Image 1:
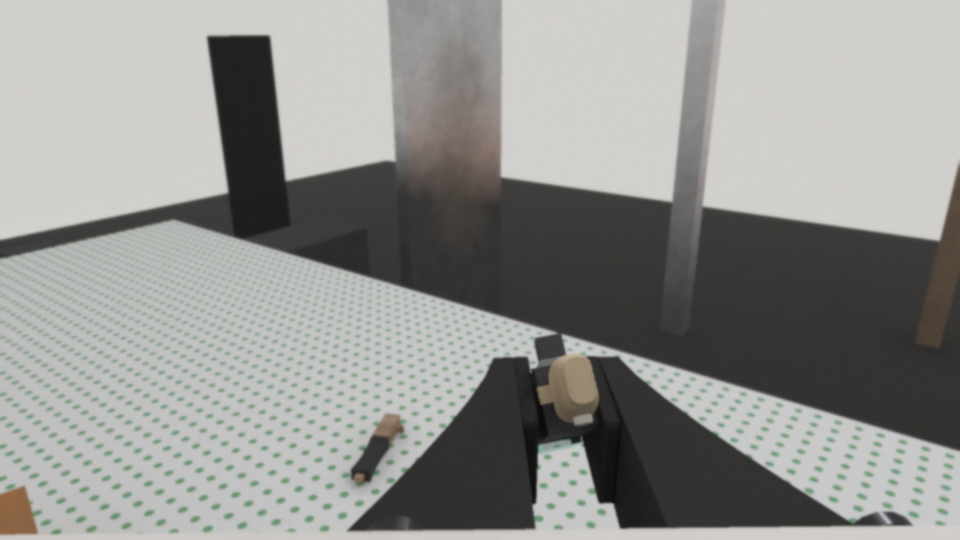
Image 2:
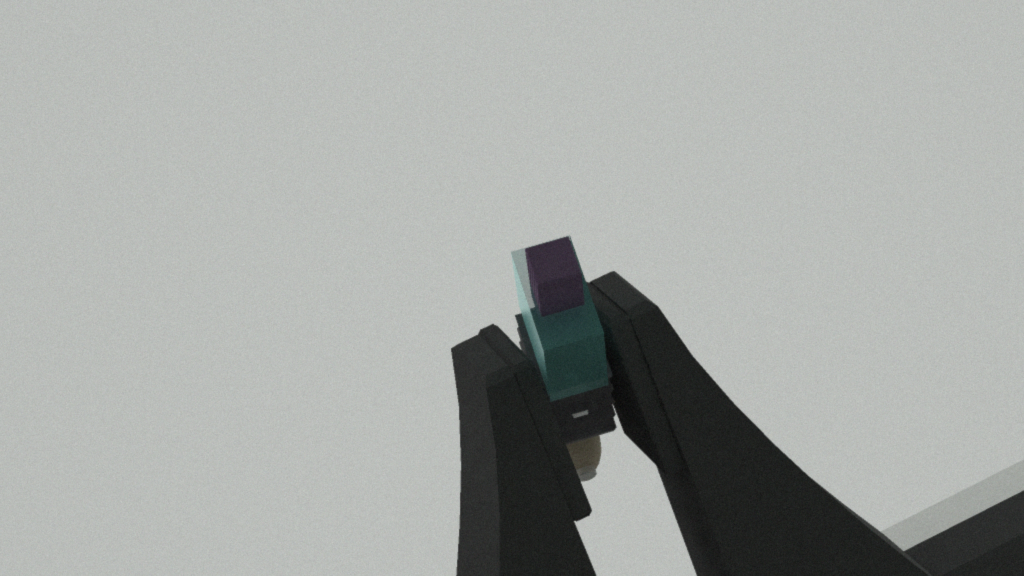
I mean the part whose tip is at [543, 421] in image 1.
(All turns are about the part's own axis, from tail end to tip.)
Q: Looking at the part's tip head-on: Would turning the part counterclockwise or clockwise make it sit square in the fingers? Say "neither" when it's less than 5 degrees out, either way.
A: counterclockwise
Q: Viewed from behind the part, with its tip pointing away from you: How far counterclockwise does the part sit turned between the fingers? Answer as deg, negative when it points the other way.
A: 10
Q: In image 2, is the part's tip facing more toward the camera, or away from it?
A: toward
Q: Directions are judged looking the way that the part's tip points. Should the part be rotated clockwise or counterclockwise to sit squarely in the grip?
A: clockwise
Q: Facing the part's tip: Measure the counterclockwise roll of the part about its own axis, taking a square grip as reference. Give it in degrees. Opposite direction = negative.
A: -10
